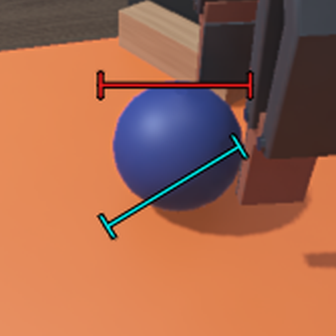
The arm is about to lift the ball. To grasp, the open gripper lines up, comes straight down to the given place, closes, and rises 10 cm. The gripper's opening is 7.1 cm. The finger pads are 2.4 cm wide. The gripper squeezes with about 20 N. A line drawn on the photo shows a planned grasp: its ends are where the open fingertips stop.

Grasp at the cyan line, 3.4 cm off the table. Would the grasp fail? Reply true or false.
true
